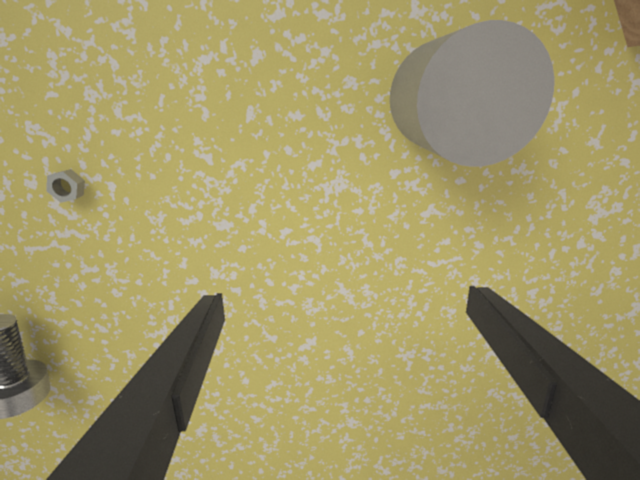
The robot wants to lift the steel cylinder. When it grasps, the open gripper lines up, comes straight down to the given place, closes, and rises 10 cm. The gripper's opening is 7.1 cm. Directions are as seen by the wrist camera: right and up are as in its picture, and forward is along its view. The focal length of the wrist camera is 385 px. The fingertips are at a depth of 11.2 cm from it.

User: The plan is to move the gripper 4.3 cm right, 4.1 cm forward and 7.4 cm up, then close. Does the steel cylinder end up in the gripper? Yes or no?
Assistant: Yes

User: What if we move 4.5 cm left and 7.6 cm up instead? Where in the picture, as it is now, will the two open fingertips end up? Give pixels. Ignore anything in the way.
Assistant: (67, 43) and (313, 40)

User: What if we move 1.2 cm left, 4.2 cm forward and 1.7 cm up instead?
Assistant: (220, 244) and (397, 239)

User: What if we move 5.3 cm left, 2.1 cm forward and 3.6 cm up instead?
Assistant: (86, 189) and (293, 185)

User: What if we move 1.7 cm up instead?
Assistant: (224, 246) and (466, 240)

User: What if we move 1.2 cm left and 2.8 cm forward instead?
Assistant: (211, 292) and (406, 287)

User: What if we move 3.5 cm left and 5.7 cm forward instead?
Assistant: (177, 283) and (339, 279)

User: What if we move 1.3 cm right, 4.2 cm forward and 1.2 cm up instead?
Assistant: (282, 259) and (459, 254)

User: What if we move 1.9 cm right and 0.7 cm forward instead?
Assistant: (289, 302) and (517, 295)
